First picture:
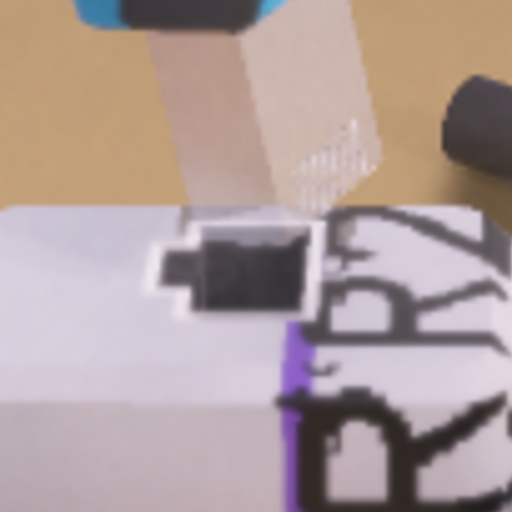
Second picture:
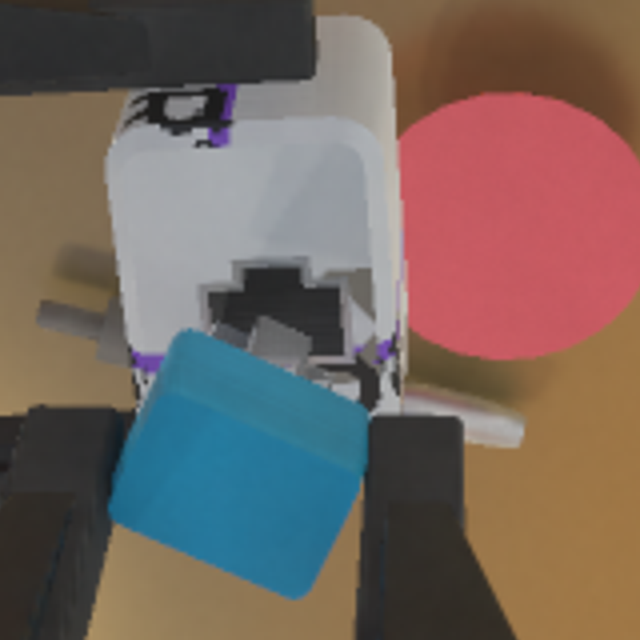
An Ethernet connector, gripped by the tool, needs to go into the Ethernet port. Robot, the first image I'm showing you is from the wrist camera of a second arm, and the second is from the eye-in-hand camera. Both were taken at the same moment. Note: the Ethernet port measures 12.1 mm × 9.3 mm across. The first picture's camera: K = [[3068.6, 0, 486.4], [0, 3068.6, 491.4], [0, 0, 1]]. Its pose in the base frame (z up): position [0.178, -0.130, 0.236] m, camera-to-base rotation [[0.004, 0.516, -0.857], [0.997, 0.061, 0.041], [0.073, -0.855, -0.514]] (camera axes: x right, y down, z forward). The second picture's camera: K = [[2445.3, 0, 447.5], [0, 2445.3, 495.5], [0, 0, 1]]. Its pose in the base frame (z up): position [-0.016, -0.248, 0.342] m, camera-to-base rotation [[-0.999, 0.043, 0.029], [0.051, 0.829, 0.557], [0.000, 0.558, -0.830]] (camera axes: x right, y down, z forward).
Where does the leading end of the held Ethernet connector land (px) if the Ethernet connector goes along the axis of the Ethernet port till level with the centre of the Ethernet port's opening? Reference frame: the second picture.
[265, 351]
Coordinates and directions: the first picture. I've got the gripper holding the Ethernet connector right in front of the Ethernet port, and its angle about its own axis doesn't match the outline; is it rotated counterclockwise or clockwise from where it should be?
It's rotated 28° clockwise from where it should be.
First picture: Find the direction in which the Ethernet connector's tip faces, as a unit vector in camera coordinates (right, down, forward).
[0.18, 0.85, 0.49]
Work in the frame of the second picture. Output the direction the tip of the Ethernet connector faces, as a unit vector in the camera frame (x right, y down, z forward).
[-0.01, -0.33, 0.94]
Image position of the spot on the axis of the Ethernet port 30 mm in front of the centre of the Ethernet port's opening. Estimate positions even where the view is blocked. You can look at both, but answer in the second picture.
[252, 486]
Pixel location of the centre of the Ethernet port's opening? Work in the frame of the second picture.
[276, 323]
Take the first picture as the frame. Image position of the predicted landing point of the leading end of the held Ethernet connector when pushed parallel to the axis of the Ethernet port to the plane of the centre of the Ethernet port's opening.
[295, 278]
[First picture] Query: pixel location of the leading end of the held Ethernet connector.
[292, 201]
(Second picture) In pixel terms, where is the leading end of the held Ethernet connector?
[260, 378]
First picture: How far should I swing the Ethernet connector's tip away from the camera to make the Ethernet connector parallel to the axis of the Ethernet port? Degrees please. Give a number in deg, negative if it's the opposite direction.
2
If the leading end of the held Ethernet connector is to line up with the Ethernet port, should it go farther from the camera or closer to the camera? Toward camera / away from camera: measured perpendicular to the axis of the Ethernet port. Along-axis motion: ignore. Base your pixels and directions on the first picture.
Farther
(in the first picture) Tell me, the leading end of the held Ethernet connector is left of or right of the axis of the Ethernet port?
Right
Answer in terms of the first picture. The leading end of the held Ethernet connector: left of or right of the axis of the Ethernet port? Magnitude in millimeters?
Right, 2.7 mm
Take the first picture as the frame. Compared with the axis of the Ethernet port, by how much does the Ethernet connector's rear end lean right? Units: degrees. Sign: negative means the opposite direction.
-11
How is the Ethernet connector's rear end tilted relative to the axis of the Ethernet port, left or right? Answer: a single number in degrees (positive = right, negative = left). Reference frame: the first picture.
-11
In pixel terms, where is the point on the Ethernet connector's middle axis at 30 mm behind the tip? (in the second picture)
[236, 485]
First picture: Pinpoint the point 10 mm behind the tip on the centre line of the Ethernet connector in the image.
[257, 51]
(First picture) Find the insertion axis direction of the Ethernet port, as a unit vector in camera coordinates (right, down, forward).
[-0.01, 0.86, 0.52]
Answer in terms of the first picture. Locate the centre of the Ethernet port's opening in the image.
[251, 268]
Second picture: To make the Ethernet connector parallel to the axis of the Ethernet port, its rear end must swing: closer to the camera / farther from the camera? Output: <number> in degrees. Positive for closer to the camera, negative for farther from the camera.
-11
